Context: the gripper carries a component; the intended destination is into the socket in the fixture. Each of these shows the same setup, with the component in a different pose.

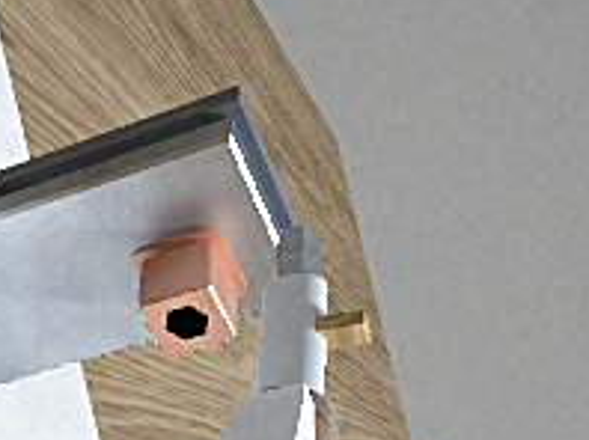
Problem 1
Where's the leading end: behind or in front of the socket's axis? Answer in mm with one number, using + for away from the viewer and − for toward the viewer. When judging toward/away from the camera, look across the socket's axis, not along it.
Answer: -20.8
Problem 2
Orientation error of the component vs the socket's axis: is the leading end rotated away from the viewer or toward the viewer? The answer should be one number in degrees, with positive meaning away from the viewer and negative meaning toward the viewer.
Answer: -2
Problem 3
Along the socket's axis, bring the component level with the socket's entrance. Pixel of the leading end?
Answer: x=297, y=234

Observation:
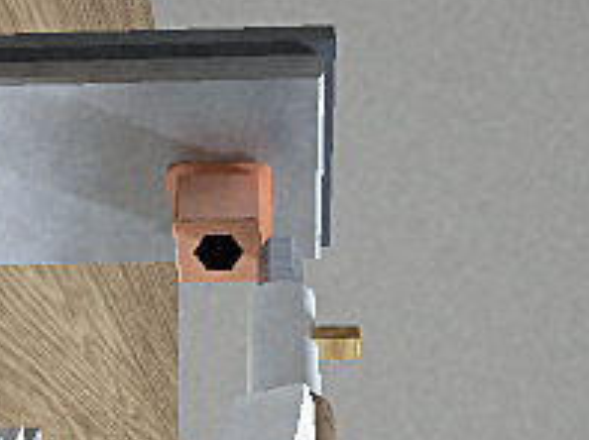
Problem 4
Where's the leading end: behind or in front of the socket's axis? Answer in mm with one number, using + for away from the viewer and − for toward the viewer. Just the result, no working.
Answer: -1.0
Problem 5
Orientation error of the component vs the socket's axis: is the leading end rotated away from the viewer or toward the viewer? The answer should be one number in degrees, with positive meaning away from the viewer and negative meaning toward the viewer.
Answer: 1
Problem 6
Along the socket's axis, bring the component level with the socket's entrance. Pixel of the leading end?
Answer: x=279, y=247

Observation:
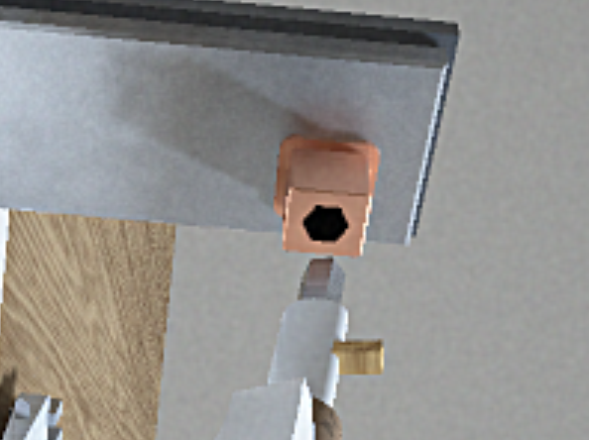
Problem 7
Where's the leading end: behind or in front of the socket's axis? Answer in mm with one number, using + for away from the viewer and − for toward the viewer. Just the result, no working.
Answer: 2.2
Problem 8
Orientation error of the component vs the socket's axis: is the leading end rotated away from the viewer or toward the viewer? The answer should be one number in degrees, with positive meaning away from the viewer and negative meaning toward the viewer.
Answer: 4
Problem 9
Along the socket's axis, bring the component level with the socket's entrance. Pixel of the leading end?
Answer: x=324, y=234

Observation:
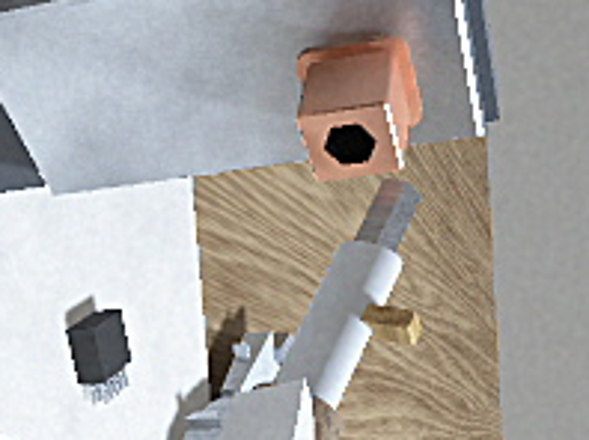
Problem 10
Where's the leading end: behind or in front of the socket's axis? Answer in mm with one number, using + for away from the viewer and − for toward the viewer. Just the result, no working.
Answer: 3.5
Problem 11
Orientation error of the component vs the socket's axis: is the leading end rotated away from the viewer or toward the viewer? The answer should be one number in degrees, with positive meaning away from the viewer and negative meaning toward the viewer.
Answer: -12
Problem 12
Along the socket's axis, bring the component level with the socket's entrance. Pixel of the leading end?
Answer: x=402, y=168

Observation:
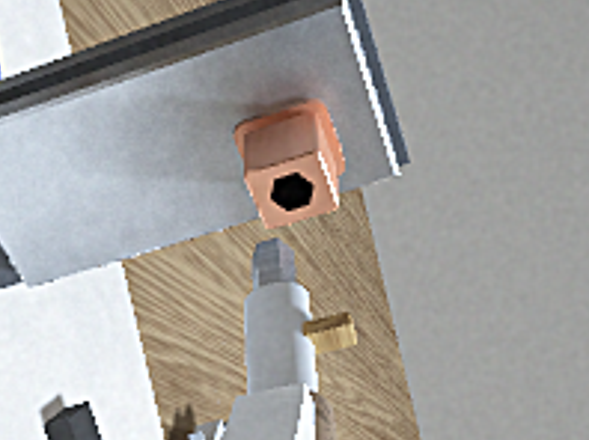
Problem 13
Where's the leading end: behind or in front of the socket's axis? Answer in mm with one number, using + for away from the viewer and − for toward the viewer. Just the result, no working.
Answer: -0.9
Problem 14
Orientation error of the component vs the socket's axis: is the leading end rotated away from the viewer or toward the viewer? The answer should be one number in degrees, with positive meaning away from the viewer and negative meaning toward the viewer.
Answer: 1
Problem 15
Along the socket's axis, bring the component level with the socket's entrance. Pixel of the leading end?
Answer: x=270, y=189

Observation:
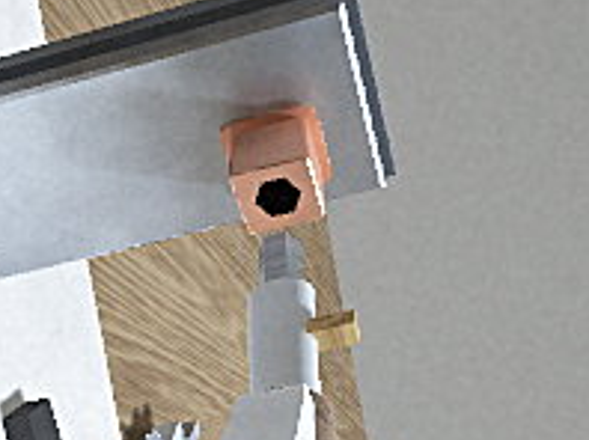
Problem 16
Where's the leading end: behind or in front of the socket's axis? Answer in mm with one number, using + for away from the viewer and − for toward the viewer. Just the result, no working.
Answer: 0.0
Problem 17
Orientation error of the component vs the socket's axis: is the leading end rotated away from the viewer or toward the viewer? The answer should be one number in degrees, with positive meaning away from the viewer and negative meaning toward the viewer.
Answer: 0
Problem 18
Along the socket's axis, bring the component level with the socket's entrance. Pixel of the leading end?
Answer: x=277, y=197

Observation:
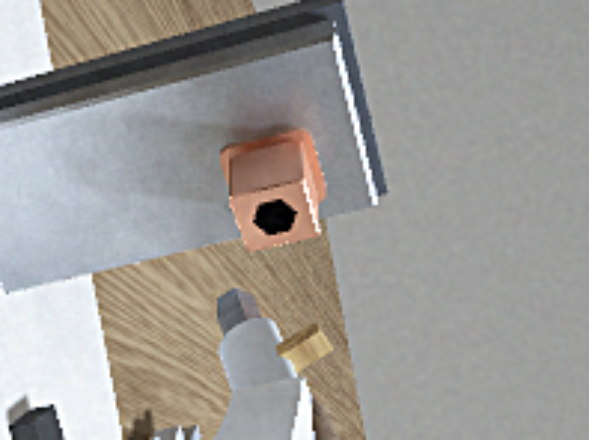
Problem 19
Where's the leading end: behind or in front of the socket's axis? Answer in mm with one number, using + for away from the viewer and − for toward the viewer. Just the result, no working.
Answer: 2.8
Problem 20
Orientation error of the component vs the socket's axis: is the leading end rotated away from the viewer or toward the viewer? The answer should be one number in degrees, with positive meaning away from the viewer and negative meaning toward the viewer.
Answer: 12
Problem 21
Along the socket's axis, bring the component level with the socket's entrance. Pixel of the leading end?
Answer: x=235, y=229

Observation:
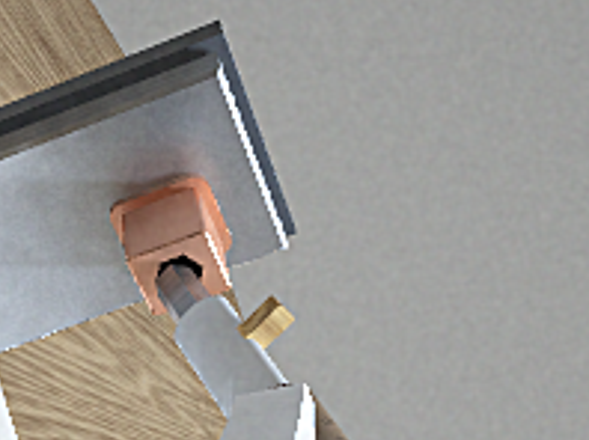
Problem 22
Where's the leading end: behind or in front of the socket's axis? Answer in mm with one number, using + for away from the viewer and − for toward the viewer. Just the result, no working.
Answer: 0.3
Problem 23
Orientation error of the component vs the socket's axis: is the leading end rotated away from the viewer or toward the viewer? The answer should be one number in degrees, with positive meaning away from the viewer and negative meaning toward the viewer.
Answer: 2
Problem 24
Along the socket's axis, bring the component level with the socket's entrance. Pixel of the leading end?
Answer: x=173, y=278
